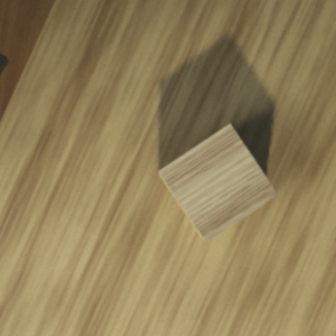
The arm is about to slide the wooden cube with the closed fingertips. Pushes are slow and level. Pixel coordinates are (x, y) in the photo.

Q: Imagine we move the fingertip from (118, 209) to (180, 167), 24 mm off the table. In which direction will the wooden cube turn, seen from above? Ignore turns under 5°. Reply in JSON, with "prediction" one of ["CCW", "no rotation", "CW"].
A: {"prediction": "CW"}

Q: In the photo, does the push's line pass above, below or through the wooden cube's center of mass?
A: Above it

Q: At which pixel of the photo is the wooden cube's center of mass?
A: (214, 184)

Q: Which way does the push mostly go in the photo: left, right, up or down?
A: right
